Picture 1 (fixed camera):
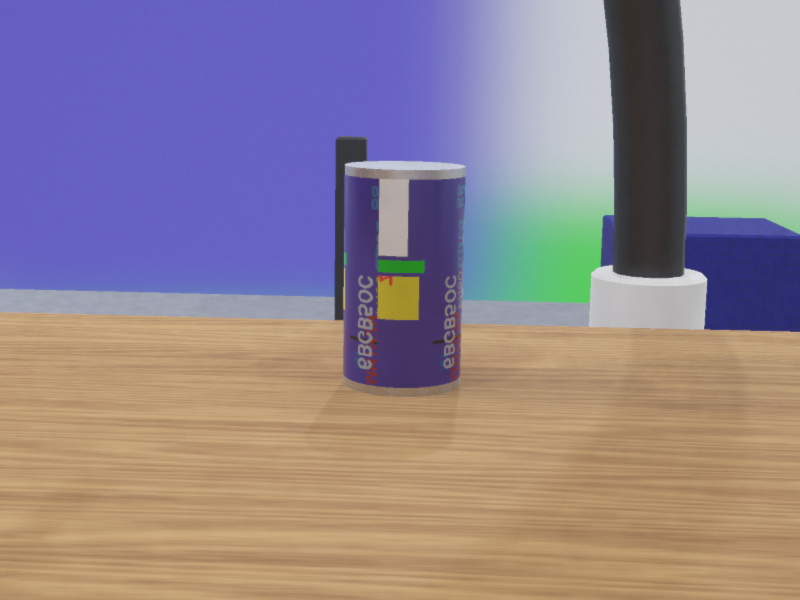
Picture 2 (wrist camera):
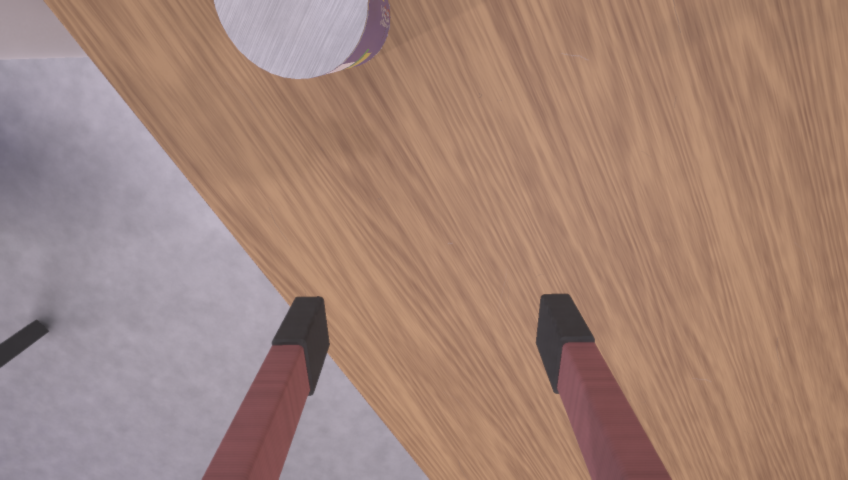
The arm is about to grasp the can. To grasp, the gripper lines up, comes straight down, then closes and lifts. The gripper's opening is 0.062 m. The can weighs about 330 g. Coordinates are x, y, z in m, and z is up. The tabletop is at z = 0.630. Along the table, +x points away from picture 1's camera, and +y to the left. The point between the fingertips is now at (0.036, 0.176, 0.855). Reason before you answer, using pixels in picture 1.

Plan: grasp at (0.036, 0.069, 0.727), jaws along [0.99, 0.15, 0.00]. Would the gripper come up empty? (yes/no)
Open fingertips: (388, 205) and (404, 217)
Their height above the table: 0.097 m
Way in: a finger hits the can at (403, 162).
Answer: yes
